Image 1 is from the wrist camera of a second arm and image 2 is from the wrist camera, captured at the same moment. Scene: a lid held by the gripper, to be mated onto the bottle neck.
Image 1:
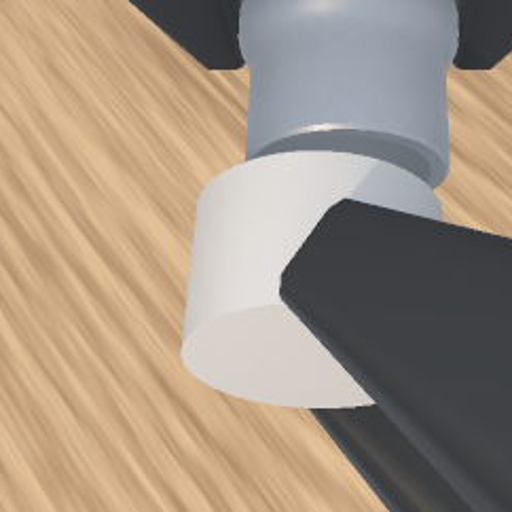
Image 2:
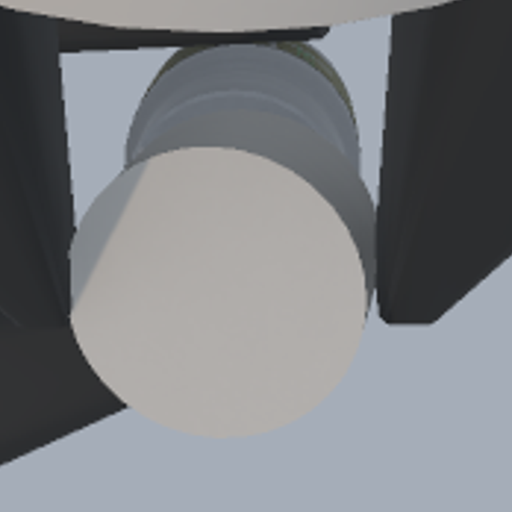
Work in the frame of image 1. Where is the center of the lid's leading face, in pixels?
(319, 214)
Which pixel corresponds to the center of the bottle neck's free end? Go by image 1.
(347, 172)
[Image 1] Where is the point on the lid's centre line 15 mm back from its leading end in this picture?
(315, 341)
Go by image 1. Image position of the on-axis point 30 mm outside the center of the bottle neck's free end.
(344, 447)
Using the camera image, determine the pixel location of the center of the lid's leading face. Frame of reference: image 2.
(244, 244)
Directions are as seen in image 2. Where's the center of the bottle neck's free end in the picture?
(235, 204)
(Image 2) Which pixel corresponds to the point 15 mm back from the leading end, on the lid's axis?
(217, 289)
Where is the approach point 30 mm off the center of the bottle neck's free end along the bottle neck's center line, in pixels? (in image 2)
(220, 290)
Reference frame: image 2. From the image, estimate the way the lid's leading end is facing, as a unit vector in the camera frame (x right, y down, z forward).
[0.17, -0.31, 0.94]
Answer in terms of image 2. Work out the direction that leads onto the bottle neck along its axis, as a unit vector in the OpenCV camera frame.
[0.05, -0.30, 0.95]
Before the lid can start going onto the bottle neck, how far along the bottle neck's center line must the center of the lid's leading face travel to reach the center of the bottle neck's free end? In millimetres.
5 mm
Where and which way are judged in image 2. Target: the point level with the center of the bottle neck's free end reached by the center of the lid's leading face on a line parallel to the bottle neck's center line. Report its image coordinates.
(245, 232)
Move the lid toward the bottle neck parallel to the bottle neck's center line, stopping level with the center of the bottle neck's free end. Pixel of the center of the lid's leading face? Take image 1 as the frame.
(320, 175)
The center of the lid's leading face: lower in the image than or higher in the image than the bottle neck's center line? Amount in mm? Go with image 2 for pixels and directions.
Lower, 3 mm
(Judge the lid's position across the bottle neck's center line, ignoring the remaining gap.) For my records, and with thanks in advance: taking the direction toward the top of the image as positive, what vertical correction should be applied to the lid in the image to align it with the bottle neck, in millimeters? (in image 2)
+3 mm
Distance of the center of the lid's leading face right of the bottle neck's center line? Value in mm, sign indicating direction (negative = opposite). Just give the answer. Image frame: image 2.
+1
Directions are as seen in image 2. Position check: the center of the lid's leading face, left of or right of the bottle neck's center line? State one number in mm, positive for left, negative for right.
-1
